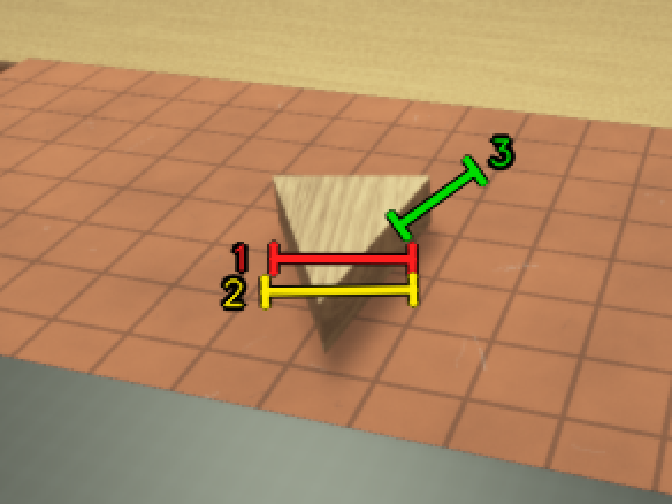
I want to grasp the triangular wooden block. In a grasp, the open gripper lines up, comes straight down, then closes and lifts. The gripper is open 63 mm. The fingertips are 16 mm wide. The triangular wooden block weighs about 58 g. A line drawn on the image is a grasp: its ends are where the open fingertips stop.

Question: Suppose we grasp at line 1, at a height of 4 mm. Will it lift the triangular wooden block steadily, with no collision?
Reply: Yes
